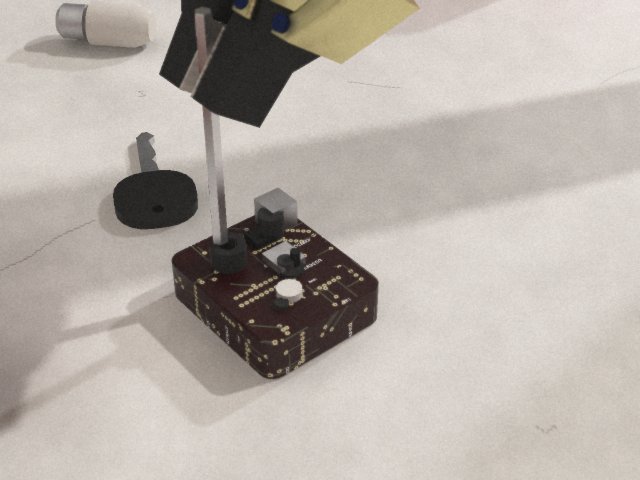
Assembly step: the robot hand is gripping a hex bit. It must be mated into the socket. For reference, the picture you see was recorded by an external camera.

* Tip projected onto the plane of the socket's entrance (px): (220, 241)
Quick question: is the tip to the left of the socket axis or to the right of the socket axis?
Left
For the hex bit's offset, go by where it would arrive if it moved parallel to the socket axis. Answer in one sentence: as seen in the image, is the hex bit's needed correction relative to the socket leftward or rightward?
Its needed correction is rightward.
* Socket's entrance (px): (227, 243)
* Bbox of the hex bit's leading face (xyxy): [212, 235, 228, 245]
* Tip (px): (220, 240)
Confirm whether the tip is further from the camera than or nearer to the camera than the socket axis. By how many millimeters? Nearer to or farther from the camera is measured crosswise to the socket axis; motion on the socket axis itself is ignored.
Further, 1.4 mm
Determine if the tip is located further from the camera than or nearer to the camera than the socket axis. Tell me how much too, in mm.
Further, 1.4 mm
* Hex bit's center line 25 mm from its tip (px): (215, 169)
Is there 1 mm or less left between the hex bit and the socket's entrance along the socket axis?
Yes
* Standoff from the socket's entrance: 0.2 mm
